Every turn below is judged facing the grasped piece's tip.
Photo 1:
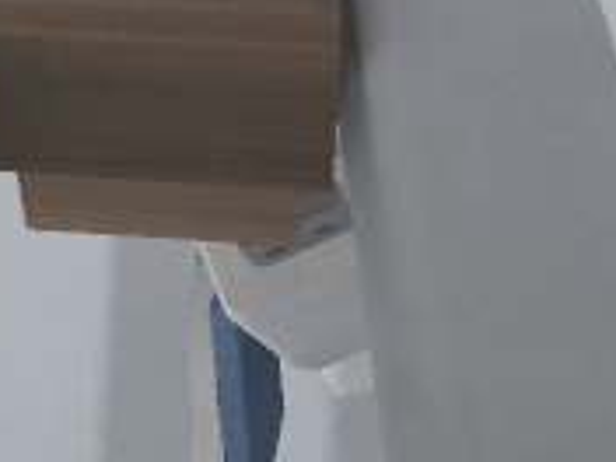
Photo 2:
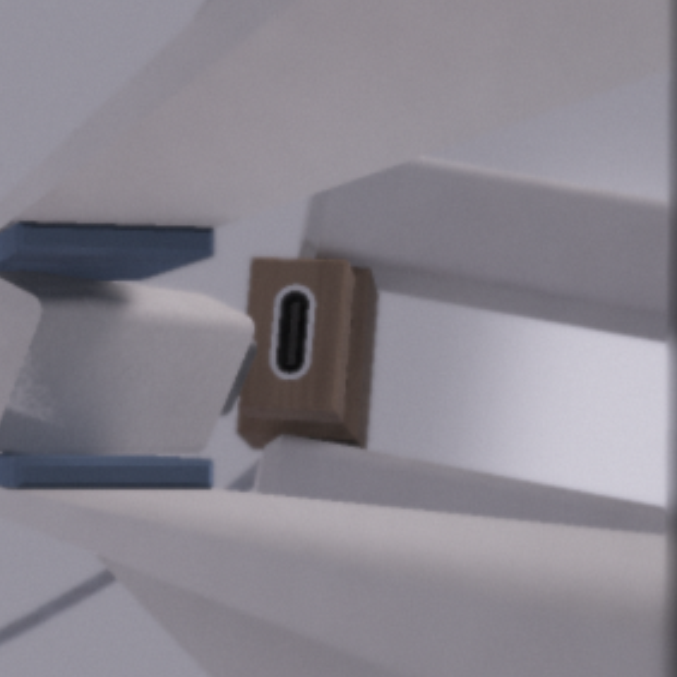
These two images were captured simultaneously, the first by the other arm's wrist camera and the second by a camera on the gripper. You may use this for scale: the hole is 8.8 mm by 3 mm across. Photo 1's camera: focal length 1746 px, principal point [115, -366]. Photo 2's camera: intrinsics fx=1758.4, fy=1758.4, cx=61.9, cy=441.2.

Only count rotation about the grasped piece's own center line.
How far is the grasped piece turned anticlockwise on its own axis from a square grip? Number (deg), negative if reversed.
25
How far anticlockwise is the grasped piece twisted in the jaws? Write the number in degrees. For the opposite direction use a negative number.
25
